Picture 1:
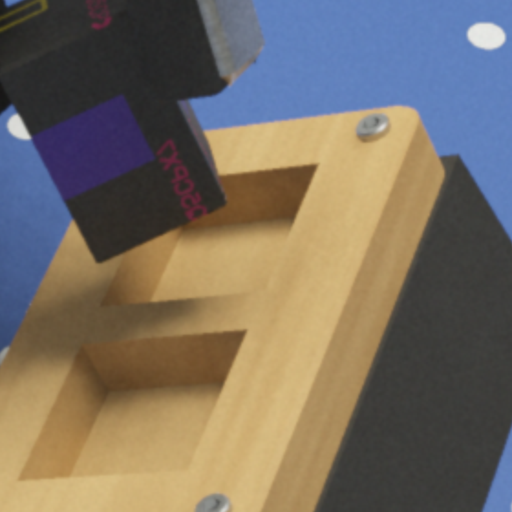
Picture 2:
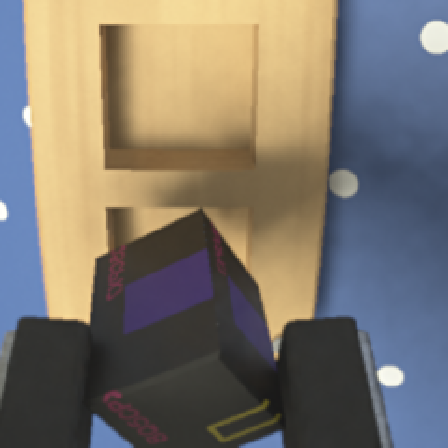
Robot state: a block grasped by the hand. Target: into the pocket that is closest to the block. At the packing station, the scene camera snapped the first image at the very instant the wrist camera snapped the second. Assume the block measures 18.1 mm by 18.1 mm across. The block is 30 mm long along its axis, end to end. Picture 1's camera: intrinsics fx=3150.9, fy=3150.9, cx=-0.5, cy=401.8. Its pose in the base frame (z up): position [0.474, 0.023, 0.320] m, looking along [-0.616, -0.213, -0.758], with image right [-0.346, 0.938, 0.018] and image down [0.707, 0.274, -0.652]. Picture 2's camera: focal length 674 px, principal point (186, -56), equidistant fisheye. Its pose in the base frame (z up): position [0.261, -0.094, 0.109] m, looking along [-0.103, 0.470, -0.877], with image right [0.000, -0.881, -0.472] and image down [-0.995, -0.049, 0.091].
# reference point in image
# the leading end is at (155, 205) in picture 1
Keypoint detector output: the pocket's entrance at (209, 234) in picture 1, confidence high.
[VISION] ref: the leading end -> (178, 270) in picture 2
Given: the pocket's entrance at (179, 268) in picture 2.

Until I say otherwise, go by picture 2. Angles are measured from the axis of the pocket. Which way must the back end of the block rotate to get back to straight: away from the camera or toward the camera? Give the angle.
Toward the camera, 5.9°

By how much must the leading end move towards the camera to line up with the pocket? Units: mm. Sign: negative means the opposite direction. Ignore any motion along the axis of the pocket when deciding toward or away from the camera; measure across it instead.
-8

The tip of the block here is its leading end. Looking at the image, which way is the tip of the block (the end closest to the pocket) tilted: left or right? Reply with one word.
left

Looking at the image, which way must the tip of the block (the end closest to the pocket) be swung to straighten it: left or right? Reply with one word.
right

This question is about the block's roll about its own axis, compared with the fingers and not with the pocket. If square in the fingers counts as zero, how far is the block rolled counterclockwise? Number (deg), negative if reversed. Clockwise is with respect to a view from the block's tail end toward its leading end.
30.1

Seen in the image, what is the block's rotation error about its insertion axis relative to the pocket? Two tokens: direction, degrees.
anticlockwise 30.2

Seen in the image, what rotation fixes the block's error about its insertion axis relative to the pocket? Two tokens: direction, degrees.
clockwise 30.2
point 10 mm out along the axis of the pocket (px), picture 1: (179, 178)
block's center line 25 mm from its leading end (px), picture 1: (73, 44)
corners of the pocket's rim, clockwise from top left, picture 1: (158, 182), (319, 162), (264, 290), (99, 306)
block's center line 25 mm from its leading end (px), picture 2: (187, 392)
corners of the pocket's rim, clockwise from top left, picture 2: (105, 206), (253, 207), (248, 321), (112, 321)
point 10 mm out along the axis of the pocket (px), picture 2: (179, 301)
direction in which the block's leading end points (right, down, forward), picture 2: [-0.05, -0.21, 0.98]
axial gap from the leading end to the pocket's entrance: 12 mm
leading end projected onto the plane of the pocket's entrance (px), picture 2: (179, 232)
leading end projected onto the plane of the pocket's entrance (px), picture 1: (192, 273)
